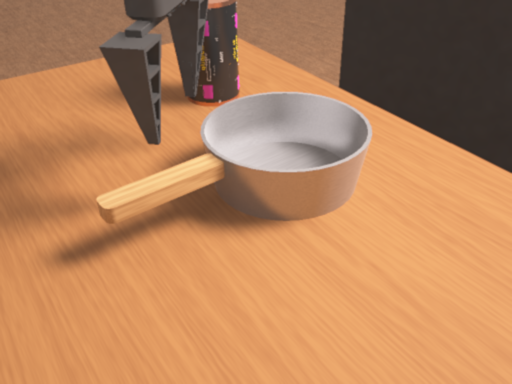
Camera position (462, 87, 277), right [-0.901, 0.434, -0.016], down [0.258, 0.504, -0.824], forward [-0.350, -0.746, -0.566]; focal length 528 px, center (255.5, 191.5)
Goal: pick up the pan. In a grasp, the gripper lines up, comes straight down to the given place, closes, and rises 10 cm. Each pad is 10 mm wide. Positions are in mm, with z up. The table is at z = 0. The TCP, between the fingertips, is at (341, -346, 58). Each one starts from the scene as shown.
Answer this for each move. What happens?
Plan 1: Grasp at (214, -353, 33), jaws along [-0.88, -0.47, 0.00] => It swings in the fingers, since they grip too far from its center of mass.
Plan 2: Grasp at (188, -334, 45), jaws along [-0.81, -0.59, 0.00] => It swings in the fingers, since they grip too far from its center of mass.
